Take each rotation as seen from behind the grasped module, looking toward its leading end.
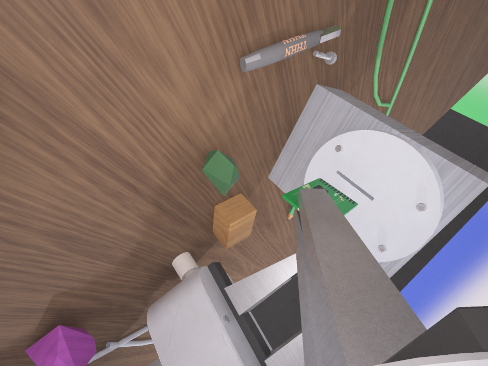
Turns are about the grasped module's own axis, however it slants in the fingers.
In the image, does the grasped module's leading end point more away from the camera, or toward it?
Away
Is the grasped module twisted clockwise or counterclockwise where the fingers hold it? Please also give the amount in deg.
3.5 degrees clockwise
